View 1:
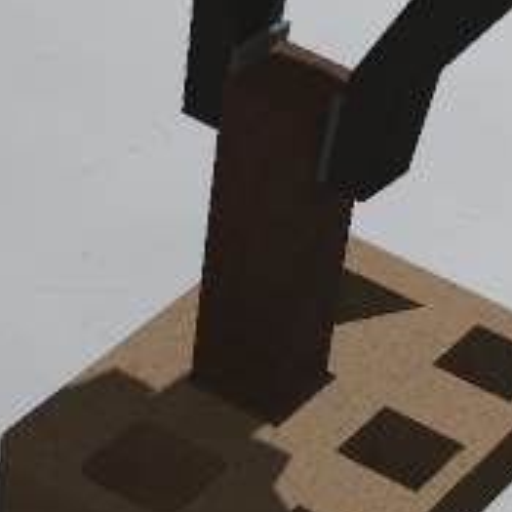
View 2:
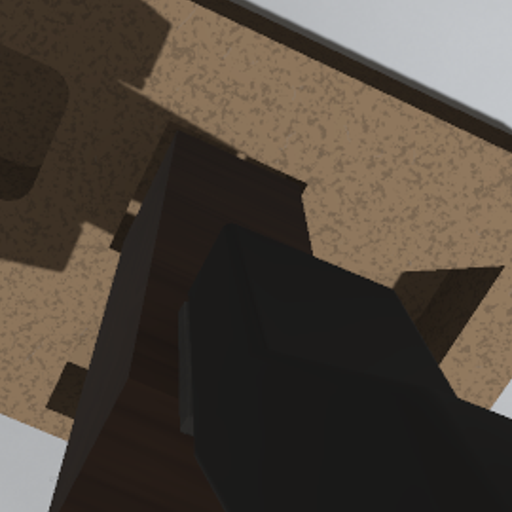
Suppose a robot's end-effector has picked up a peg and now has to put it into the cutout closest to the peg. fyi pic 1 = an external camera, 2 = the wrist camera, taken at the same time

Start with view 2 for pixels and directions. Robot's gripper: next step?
It's lined up and straight, so push it straight in.
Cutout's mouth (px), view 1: [260, 378]
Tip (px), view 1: [258, 375]
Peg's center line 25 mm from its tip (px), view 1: [270, 285]
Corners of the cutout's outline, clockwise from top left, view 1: [182, 381], [245, 330], [338, 375], [276, 428]
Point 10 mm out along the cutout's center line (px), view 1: [265, 343]
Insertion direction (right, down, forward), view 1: [-0.11, 0.69, 0.72]
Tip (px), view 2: [210, 213]
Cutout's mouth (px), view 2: [206, 216]
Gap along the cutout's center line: 0.3 mm
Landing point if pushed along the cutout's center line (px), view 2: [210, 213]
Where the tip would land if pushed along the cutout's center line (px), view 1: [258, 376]
